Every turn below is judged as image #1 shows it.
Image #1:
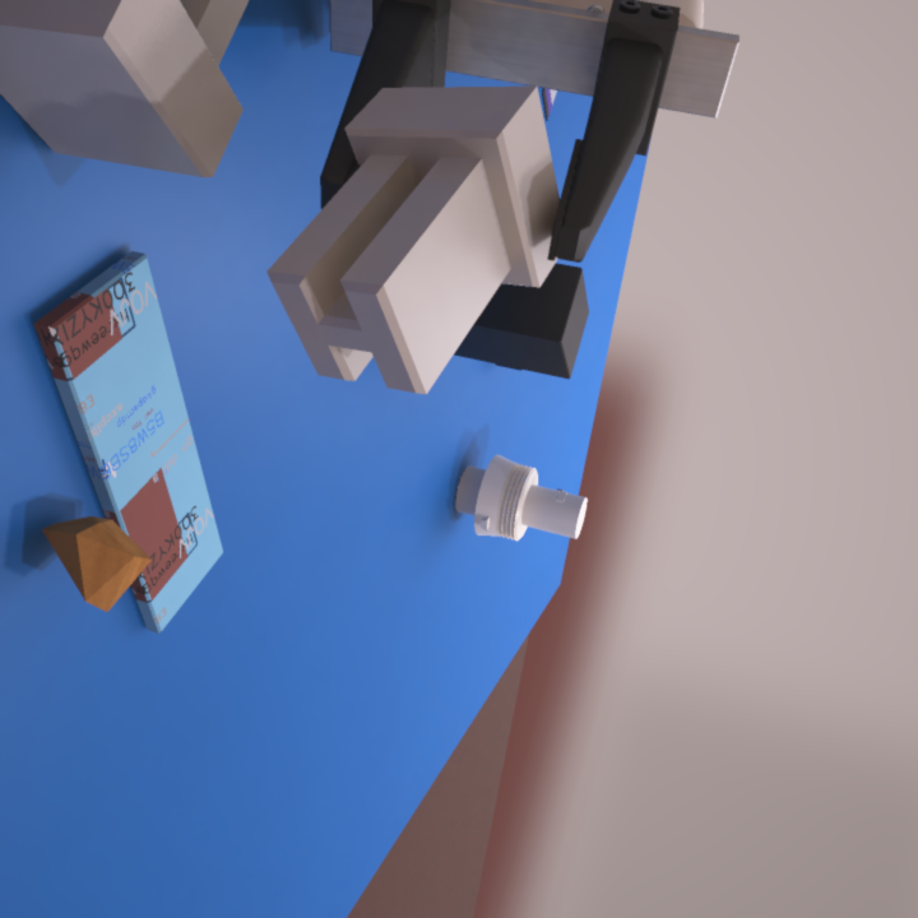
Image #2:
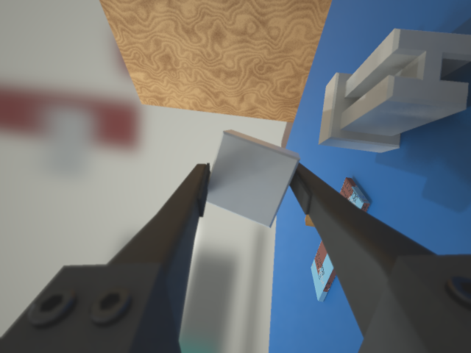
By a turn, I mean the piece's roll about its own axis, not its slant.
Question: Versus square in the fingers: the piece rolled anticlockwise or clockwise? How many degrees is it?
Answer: 19° anticlockwise

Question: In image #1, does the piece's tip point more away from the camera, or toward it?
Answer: toward
